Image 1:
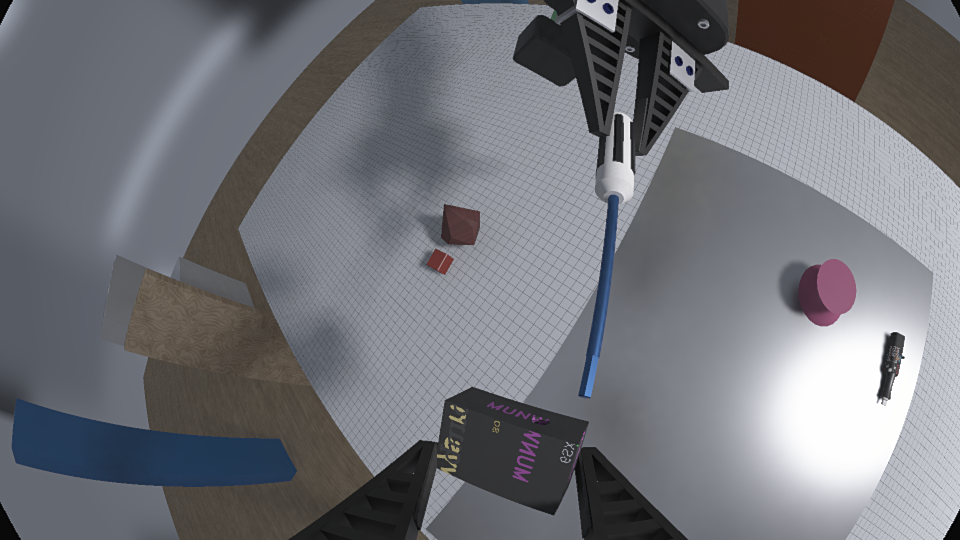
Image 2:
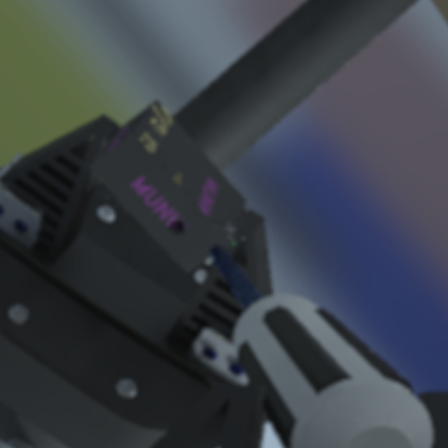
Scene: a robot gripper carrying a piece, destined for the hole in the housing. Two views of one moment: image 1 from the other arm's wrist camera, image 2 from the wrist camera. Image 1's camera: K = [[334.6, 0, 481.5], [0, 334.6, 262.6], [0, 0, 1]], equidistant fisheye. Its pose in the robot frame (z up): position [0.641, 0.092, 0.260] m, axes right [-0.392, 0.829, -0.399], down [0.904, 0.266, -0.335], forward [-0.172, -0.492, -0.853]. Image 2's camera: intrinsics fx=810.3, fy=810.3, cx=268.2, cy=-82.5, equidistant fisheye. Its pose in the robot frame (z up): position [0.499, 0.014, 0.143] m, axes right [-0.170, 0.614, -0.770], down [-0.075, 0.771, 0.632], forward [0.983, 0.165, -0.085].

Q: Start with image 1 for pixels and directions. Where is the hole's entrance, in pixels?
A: [540, 420]

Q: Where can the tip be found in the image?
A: [584, 397]

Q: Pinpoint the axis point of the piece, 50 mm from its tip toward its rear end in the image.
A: [611, 222]

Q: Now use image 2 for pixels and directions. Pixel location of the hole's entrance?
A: [176, 226]

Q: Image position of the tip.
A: [216, 251]

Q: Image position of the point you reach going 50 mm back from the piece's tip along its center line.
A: [263, 315]

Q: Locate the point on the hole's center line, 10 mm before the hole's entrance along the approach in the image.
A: [165, 250]

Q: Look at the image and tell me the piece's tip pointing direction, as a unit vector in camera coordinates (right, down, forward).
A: [-0.19, 0.22, 0.96]

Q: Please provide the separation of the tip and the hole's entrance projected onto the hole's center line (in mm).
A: 6 mm

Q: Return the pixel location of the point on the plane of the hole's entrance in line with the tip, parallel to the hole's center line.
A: [221, 237]

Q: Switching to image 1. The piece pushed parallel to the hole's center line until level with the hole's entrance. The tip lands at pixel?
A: [578, 420]

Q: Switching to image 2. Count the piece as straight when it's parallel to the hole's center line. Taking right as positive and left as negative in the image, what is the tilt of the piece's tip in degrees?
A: -9°

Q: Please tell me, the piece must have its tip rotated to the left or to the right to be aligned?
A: To the right.

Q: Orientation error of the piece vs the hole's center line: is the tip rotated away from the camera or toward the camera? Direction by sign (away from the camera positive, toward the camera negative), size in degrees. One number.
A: 26

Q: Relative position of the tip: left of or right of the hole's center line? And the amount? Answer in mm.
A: Right, 10 mm

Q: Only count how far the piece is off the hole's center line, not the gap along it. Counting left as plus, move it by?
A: 10 mm
